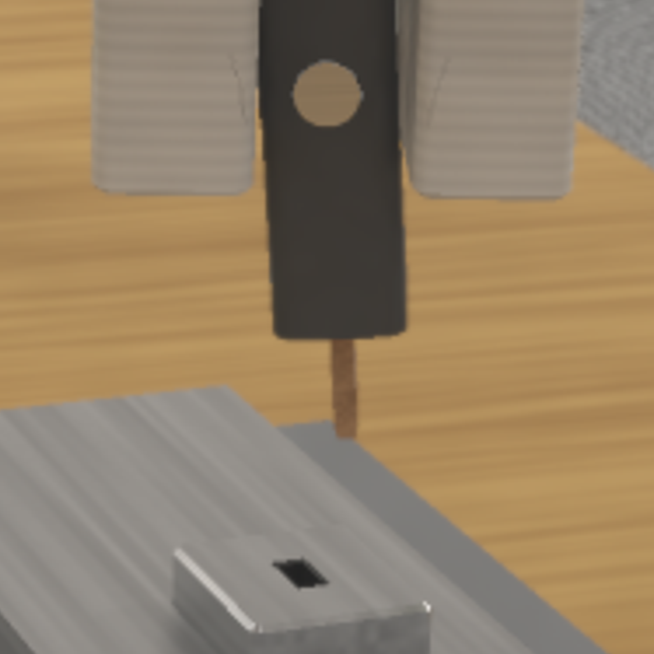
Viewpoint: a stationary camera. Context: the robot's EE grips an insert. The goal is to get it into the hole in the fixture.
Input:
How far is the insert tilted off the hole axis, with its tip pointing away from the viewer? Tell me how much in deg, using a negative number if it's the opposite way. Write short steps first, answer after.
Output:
Tip at [347, 430]
20 mm back along its center line: [332, 139]
If it were straight, that would be at [358, 138]
The difference has a component of 0.6 px toward the viewer
At about 4.21 px/mm, that's 0.6 / 4.21 = 0.1 mm
Its top leans asin(0.1 / 20) = 0° that way
Answer: 0

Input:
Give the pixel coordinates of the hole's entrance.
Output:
[301, 573]

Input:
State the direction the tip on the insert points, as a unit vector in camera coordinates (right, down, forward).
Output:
[0.05, 0.96, 0.29]

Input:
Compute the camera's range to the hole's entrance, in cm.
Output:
24.6 cm

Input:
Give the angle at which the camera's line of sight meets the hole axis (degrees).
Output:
68°

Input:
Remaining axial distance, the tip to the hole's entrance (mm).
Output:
10.2 mm

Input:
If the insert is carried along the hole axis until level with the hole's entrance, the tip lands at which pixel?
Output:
[341, 574]
